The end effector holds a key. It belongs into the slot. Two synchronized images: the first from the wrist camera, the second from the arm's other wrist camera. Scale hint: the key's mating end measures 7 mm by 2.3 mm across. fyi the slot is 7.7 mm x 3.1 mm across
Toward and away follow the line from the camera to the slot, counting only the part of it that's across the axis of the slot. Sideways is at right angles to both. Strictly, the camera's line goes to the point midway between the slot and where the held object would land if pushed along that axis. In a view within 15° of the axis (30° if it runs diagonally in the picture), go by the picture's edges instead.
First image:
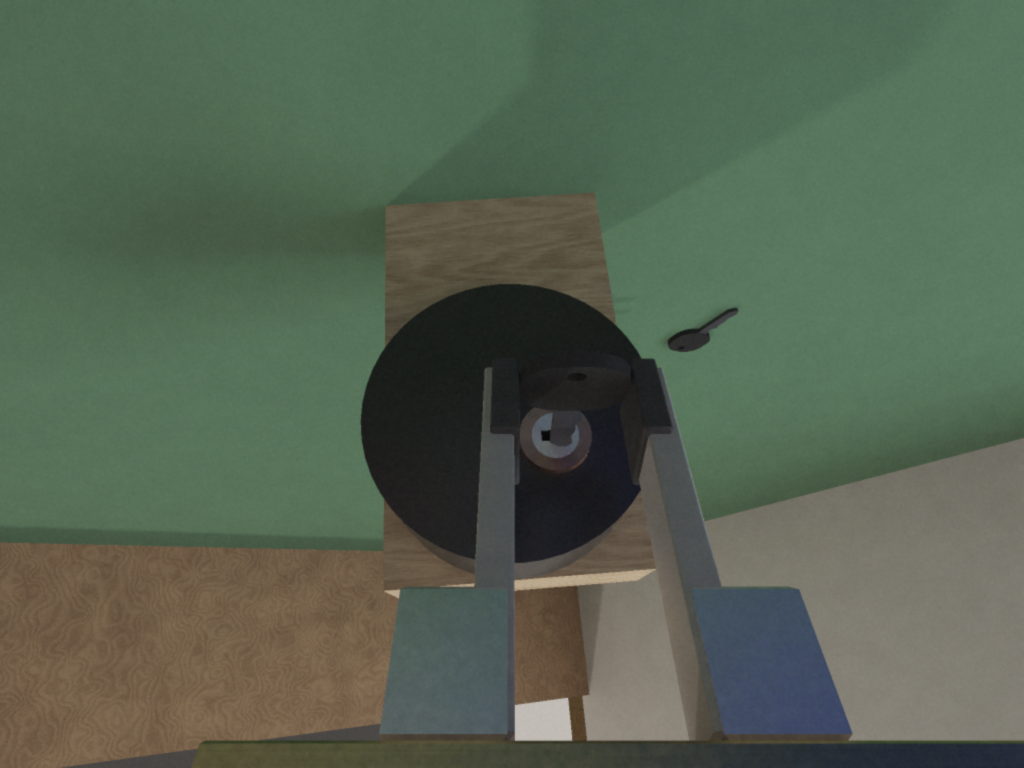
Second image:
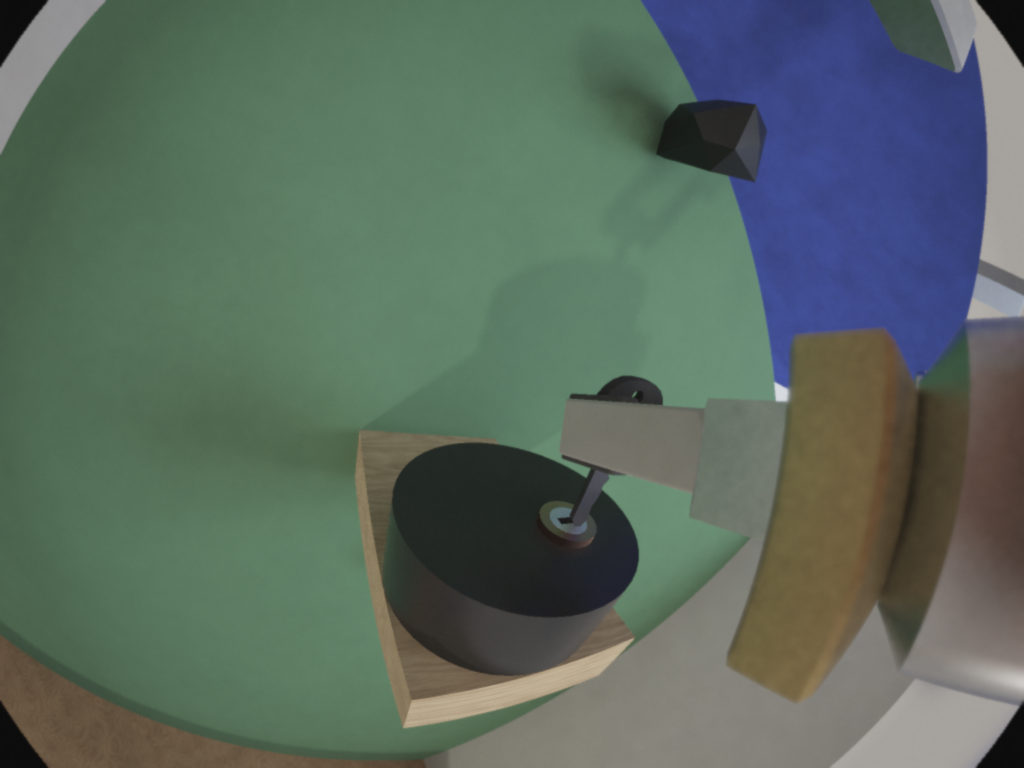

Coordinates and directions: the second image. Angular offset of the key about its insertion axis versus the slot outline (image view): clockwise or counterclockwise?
clockwise
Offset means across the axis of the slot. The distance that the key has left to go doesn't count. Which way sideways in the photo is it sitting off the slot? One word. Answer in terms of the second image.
right
